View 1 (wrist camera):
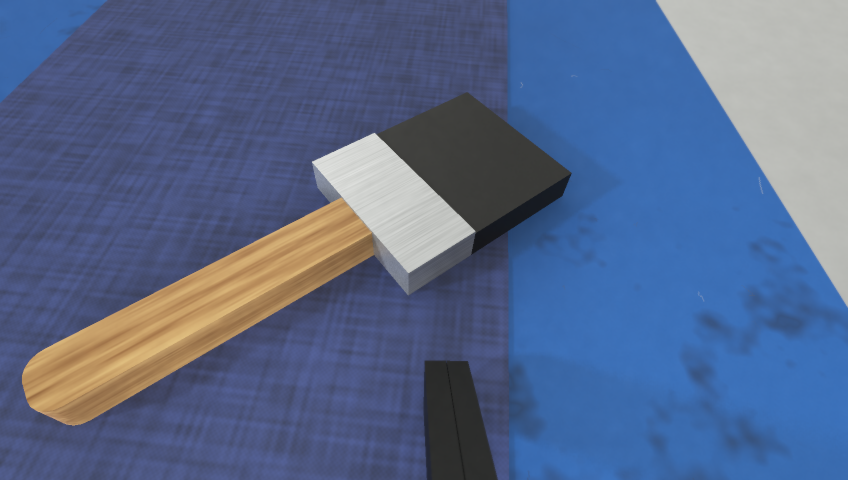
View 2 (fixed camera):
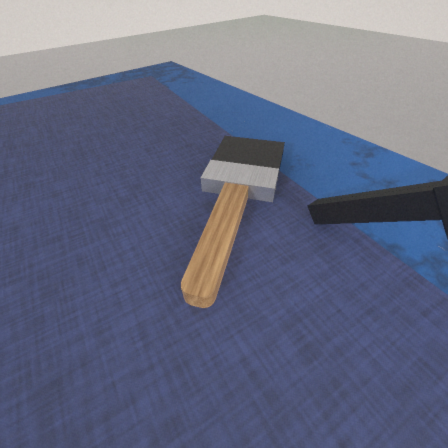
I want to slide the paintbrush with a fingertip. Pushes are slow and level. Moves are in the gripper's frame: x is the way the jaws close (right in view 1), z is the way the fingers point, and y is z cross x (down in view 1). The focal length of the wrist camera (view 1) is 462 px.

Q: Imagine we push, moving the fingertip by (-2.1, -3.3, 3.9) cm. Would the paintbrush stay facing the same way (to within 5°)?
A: Yes

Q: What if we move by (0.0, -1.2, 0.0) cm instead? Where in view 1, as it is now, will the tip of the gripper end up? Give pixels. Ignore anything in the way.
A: (446, 339)

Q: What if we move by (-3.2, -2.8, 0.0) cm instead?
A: (319, 281)

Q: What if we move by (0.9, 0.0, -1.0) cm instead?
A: (486, 404)
